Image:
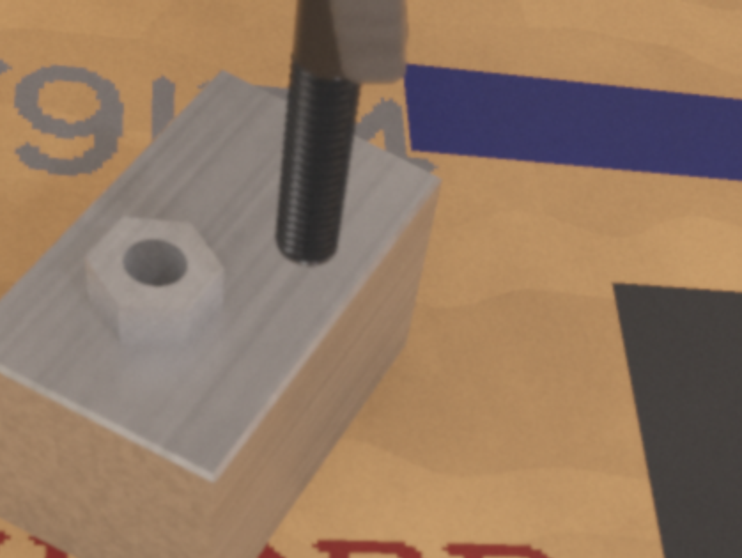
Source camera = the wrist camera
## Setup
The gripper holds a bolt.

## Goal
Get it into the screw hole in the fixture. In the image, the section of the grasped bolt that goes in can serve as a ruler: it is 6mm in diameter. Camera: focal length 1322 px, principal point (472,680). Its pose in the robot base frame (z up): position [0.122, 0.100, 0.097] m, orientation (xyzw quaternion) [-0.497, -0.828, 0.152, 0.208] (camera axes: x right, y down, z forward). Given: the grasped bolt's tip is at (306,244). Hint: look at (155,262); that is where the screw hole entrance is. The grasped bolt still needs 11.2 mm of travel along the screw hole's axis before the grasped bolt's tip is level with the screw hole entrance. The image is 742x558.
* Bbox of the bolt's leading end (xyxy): [275, 221, 337, 267]
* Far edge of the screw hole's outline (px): (157,239)
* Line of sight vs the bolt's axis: 45°
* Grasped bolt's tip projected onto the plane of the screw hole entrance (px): (297,326)
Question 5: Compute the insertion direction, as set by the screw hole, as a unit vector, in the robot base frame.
[0.00, 0.00, -1.00]
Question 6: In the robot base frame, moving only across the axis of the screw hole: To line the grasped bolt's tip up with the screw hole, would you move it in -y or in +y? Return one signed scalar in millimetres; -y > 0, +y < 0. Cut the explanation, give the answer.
16
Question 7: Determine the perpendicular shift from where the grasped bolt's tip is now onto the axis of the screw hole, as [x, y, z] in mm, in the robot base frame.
[0.9, -15.8, 0.0]
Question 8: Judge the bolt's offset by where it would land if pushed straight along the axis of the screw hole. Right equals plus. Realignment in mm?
-14 mm
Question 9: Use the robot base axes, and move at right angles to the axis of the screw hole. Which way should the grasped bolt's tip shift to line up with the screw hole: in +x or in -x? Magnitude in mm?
+x, 1 mm
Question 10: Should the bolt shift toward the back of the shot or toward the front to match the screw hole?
Toward the back
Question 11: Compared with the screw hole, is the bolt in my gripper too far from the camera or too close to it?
It's too close to the camera.
